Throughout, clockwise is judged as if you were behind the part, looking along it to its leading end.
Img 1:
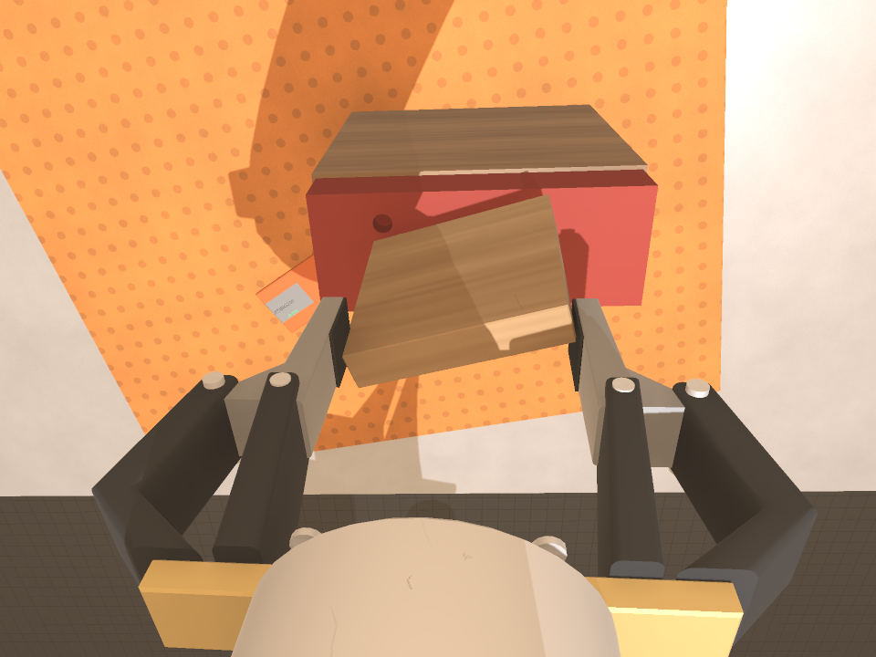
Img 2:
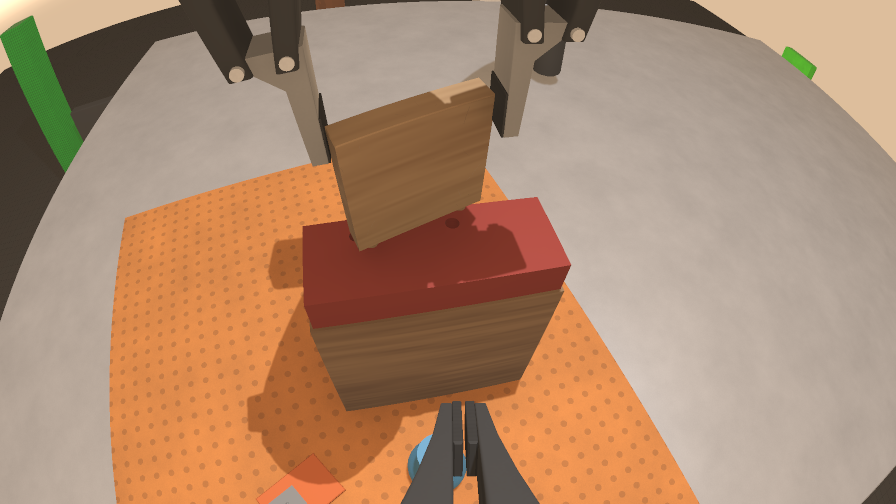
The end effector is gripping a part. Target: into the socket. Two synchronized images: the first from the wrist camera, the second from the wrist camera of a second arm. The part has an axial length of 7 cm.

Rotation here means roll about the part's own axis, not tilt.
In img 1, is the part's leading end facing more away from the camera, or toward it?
away

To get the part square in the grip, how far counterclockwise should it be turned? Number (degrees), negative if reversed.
-16

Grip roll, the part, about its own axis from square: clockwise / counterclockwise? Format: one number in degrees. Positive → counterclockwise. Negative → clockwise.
16
